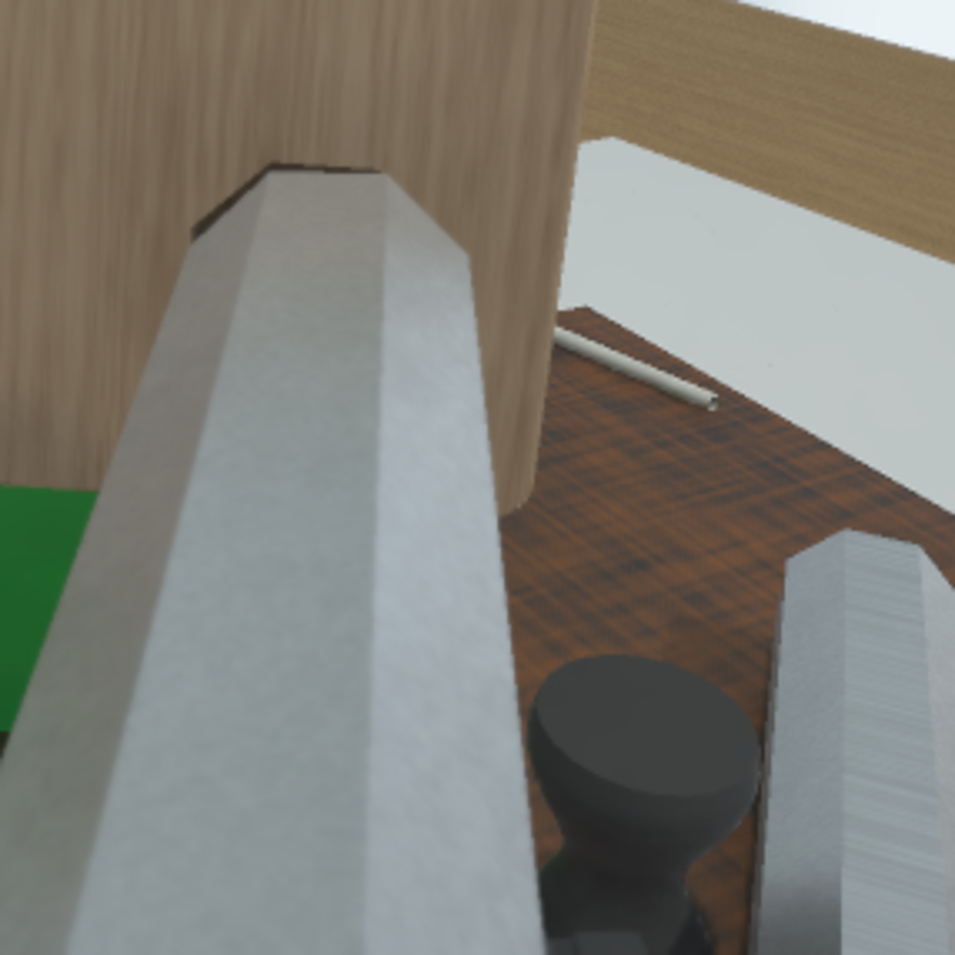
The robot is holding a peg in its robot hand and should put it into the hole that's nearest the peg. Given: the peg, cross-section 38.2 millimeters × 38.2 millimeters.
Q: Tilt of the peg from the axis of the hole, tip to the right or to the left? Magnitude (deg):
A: 4 degrees right
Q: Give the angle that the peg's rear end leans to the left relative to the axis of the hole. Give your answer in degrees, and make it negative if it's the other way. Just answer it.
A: 4
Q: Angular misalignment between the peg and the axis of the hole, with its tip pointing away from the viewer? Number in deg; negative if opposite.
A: 1
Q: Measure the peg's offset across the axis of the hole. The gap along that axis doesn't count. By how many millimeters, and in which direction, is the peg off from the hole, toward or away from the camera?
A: 7.3 mm toward the camera
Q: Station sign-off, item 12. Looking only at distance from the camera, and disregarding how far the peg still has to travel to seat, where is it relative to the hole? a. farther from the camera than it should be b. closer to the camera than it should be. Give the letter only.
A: b
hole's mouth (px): (314, 286)
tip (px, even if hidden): (327, 300)
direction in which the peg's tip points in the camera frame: [0.08, -0.28, 0.96]
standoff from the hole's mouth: 0.0230 m
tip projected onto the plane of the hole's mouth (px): (324, 241)
